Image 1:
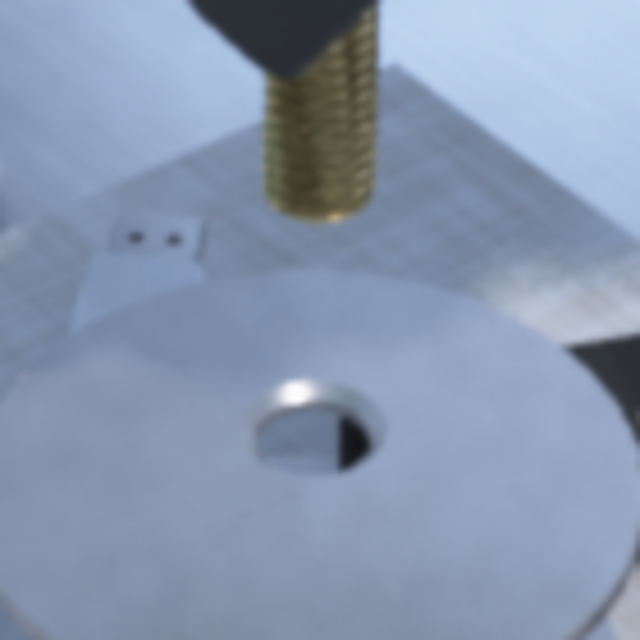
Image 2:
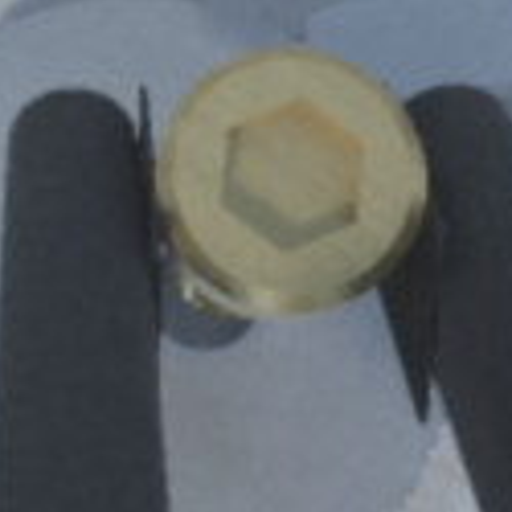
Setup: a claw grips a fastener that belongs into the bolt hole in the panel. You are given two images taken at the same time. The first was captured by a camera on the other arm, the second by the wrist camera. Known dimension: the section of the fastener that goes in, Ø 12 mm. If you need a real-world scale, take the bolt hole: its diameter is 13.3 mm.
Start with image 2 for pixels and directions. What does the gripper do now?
It's lined up and straight, so guide it straight in.
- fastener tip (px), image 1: [318, 191]
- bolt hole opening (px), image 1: [313, 428]
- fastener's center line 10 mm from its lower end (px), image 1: [320, 110]
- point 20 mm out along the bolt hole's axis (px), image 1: [316, 284]
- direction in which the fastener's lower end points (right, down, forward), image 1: [0.03, 0.66, 0.75]
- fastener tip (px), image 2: [231, 260]
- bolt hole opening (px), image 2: [205, 292]
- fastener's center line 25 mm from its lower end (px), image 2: [256, 225]
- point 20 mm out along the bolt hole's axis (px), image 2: [219, 273]
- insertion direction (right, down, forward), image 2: [0.00, 0.23, 0.97]
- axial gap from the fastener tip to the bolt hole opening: 31.8 mm
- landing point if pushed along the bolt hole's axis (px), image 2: [207, 292]
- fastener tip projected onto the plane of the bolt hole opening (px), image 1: [314, 426]
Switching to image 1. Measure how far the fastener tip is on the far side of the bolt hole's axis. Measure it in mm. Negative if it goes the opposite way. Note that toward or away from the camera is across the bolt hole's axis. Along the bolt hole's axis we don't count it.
+0.2
